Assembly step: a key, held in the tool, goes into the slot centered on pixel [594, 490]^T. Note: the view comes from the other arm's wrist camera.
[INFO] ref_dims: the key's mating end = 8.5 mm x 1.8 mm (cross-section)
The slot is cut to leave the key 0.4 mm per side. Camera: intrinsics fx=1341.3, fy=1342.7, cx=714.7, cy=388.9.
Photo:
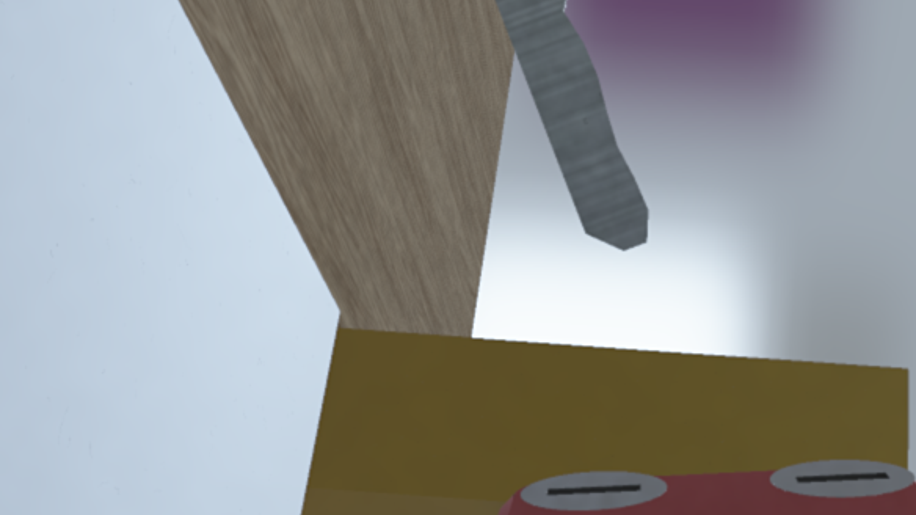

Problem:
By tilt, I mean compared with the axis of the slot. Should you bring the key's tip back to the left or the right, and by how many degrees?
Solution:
The left, 18°

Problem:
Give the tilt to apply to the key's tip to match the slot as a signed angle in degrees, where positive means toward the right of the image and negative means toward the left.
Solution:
-18°

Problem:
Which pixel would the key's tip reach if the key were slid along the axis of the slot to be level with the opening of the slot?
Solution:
(644, 467)

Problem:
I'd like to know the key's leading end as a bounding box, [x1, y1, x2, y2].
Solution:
[623, 241, 647, 251]

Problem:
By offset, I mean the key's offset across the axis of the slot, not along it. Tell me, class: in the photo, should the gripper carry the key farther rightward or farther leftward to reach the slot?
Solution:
It should carry it farther leftward.

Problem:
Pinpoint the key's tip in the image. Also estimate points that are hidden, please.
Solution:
(635, 246)

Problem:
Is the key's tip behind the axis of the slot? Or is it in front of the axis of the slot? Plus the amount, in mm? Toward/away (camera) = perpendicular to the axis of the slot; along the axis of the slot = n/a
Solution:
8.1 mm behind

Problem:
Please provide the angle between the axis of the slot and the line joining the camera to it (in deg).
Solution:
75

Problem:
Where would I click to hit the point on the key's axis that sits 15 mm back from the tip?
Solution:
(581, 105)
